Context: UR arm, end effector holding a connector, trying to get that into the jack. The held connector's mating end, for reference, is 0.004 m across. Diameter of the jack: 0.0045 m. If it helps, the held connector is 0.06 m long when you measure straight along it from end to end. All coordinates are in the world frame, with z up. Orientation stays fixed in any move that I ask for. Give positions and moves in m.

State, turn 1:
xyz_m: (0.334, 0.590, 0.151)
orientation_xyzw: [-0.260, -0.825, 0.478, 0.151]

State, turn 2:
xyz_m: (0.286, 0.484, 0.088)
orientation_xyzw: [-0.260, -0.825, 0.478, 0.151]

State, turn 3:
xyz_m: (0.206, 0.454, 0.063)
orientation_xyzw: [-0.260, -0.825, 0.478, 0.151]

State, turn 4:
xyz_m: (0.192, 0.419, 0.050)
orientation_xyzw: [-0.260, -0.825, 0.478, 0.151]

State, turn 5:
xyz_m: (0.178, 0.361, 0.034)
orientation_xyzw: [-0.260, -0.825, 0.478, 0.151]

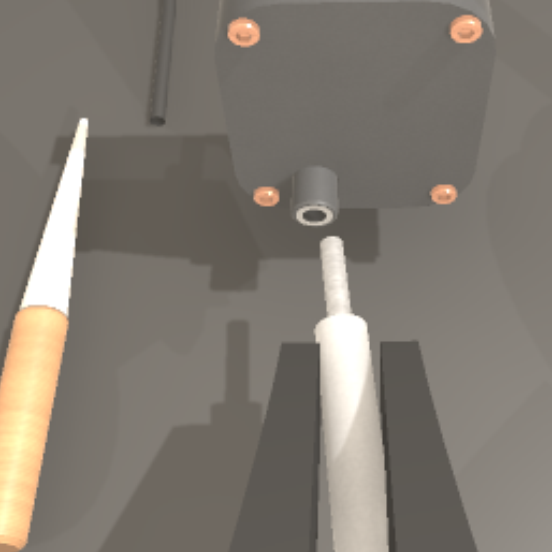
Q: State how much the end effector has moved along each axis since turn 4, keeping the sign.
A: (-0.014, -0.058, -0.016)

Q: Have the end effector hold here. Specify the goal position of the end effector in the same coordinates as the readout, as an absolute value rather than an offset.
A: (0.178, 0.361, 0.034)
